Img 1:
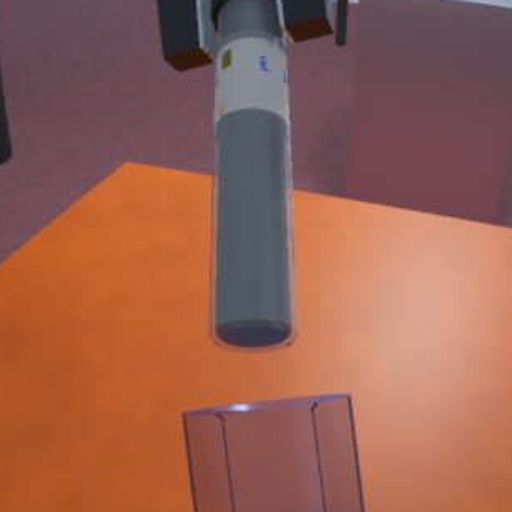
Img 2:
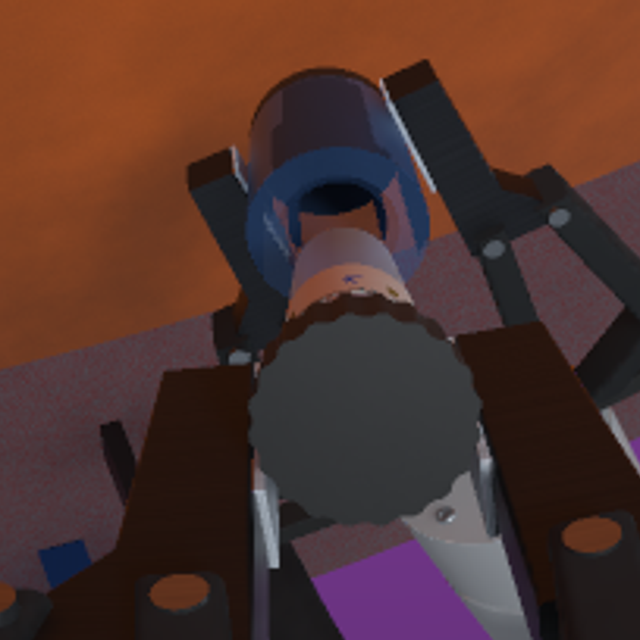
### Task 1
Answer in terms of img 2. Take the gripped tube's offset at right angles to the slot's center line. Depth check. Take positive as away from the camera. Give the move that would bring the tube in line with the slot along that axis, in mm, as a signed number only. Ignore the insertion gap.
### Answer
-3
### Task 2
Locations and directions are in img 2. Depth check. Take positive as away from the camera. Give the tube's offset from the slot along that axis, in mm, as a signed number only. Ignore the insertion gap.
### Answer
+3
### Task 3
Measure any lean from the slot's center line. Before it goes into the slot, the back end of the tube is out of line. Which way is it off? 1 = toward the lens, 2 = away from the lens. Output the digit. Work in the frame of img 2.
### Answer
1
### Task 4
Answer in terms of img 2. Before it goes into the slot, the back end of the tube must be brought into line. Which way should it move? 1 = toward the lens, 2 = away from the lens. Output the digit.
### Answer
2
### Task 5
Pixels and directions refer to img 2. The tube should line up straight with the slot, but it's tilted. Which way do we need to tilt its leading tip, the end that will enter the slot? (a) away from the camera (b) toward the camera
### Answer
b
